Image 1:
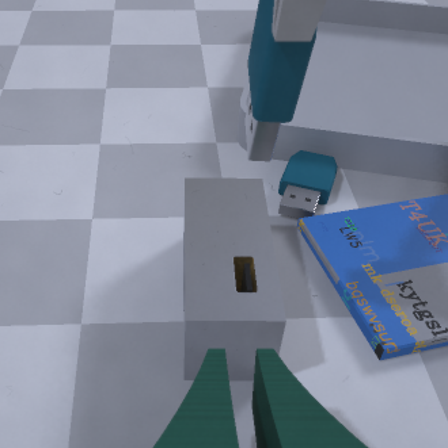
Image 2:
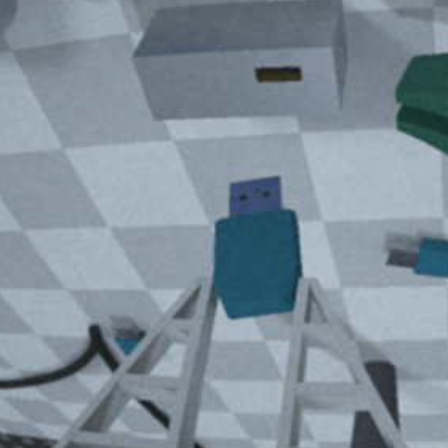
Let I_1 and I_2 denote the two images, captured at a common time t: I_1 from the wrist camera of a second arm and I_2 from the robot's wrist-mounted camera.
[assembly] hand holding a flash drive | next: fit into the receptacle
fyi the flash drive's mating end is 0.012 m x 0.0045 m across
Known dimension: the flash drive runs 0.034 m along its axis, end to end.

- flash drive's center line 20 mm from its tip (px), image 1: [277, 53]
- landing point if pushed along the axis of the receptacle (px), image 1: [240, 276]
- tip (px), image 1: [257, 140]
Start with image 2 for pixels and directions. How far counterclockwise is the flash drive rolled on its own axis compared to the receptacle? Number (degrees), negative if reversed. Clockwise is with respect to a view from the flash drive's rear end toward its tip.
0.0
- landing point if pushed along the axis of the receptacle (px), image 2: [282, 77]
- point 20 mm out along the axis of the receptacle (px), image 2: [265, 124]
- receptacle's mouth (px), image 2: [278, 74]
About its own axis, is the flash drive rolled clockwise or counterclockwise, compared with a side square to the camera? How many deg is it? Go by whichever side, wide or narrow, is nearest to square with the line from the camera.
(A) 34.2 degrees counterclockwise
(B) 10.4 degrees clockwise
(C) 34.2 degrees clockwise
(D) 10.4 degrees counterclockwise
D
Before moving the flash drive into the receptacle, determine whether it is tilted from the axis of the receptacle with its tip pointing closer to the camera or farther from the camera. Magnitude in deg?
farther, 6.5 degrees
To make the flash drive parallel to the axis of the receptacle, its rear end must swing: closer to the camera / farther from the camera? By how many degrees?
farther, 6.5 degrees
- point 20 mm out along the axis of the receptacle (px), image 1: [253, 211]
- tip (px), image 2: [256, 185]
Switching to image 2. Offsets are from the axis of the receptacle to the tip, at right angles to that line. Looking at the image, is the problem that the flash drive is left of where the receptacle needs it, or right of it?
It's right of it.
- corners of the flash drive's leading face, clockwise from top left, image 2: [228, 182], [280, 174], [283, 188], [233, 196]
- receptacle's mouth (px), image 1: [245, 273]
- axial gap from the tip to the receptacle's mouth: 39.1 mm
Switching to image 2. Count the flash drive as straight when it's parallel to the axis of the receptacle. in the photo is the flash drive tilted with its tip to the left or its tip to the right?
left
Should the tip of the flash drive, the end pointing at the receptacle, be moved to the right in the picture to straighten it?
Yes
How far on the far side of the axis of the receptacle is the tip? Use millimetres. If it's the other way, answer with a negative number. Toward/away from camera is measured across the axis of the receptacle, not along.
0.8
